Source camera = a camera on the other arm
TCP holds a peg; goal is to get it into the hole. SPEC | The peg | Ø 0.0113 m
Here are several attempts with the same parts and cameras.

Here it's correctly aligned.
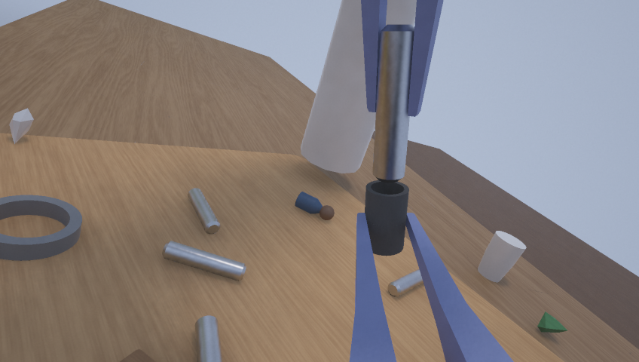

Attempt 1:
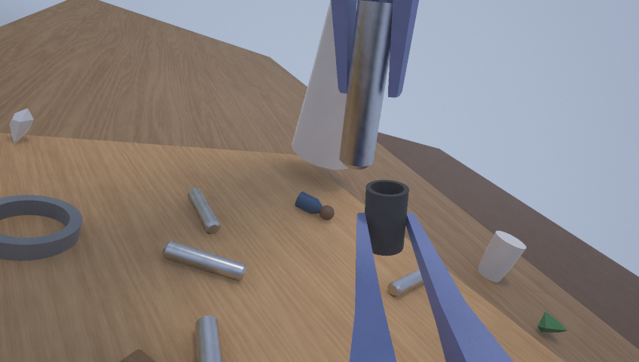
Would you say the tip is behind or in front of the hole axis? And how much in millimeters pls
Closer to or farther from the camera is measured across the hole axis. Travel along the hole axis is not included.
In front, 8.8 mm
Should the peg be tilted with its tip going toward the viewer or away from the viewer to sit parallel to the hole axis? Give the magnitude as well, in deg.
Toward, 2 degrees
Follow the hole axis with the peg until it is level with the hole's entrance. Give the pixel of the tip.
(354, 195)
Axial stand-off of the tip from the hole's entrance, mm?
11.2 mm

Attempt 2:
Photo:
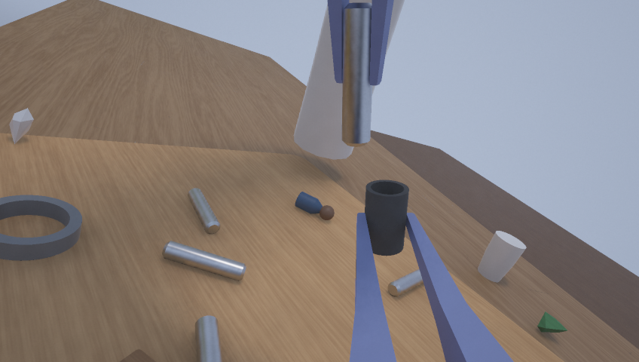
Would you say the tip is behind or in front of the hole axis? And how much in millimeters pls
Behind, 18.3 mm
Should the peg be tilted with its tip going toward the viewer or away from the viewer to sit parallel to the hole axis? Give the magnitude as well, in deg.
Toward, 1 degree
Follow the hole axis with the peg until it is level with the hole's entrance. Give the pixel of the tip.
(354, 168)
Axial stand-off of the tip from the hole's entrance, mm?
10.6 mm

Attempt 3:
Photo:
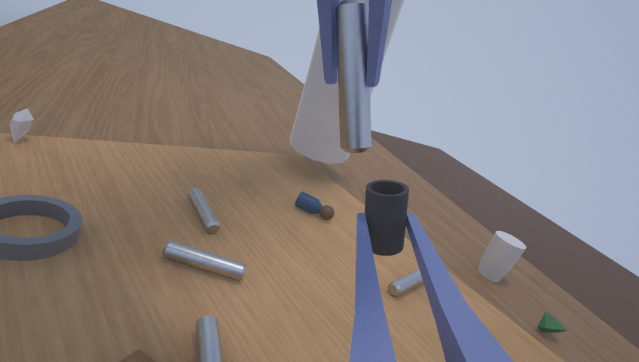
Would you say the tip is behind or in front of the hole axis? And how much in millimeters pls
Behind, 4.5 mm
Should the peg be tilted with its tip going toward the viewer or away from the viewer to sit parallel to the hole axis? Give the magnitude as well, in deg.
Away, 10 degrees
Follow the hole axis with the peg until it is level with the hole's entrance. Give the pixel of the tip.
(354, 181)
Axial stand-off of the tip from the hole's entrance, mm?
11.8 mm

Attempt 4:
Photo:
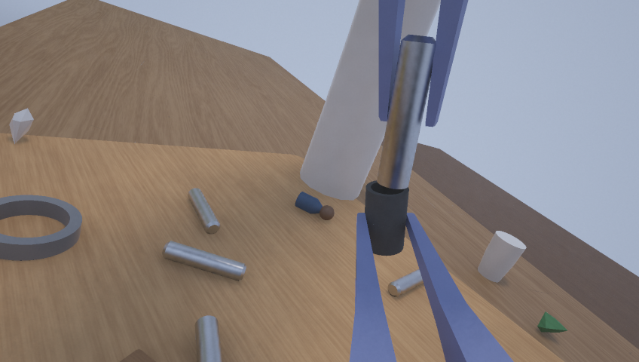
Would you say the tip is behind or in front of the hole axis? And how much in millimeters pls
In front, 0.8 mm
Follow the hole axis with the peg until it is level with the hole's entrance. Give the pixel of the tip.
(391, 188)
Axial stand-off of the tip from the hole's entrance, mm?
0.5 mm

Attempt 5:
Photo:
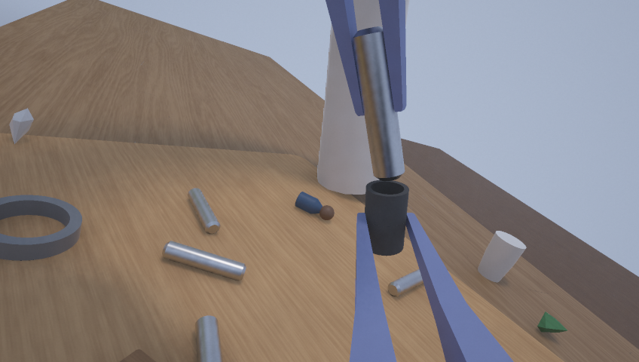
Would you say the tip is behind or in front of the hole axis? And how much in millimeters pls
Behind, 1.7 mm
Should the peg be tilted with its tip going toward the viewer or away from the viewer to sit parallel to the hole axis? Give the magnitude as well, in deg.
Away, 3 degrees
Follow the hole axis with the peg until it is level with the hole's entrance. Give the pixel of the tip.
(389, 186)
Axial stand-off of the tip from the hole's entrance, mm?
3.3 mm

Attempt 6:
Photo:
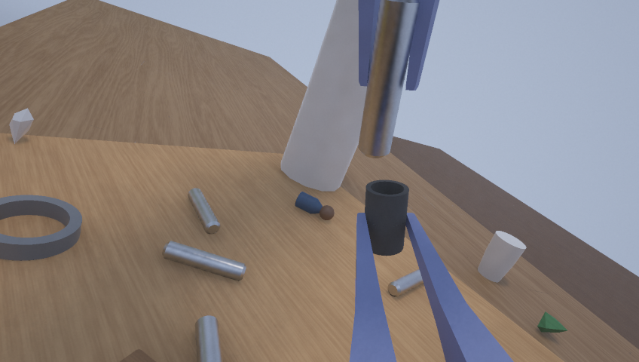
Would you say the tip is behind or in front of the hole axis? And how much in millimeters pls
Behind, 0.6 mm
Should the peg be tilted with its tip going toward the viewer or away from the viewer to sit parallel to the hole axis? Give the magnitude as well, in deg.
Toward, 9 degrees
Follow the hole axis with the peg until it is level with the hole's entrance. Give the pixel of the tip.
(371, 186)
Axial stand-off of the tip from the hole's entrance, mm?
12.6 mm

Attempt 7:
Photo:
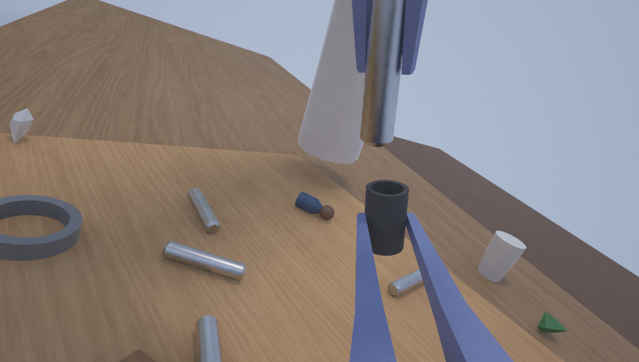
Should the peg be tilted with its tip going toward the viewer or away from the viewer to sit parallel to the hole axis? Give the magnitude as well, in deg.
Toward, 1 degree
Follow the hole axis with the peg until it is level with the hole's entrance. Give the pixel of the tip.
(373, 187)
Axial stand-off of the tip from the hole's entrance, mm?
16.6 mm
